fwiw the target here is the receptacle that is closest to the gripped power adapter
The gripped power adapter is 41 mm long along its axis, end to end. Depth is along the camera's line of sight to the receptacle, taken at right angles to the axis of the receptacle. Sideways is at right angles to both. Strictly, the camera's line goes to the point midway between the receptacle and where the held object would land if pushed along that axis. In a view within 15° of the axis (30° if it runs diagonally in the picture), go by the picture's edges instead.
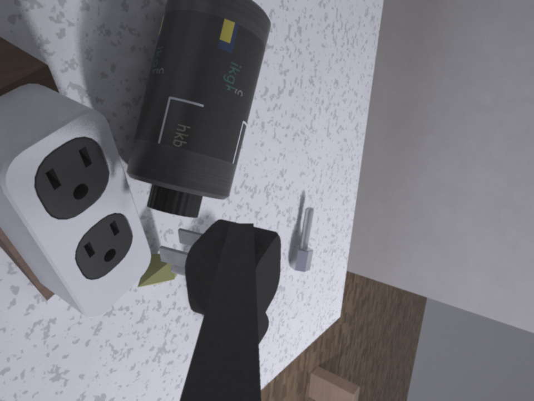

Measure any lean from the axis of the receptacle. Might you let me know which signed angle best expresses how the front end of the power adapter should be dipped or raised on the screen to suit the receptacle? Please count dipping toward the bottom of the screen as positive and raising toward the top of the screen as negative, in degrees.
-13°

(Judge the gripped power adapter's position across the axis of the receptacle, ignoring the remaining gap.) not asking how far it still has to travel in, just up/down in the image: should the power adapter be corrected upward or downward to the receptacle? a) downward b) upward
a

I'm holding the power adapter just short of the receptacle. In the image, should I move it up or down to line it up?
down

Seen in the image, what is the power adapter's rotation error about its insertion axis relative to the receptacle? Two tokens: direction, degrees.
clockwise 15

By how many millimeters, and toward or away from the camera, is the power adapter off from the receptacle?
4.0 mm away from the camera.

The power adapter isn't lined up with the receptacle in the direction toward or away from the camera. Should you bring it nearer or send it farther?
Nearer
